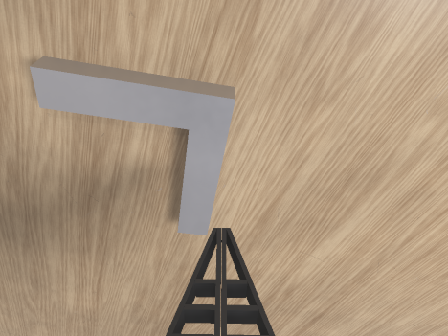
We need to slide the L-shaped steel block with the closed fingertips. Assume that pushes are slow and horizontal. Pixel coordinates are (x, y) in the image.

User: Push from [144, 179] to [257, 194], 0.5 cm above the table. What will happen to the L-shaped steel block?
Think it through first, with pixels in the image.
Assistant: In the image, it goes mostly right.
The center of mass is at [170, 141].
The push's line passes below the center of mass.
Pushing right, below the center of mass, turns it counterclockwise.
Answer: It slides, and turns counterclockwise by about 40° (seen from above).
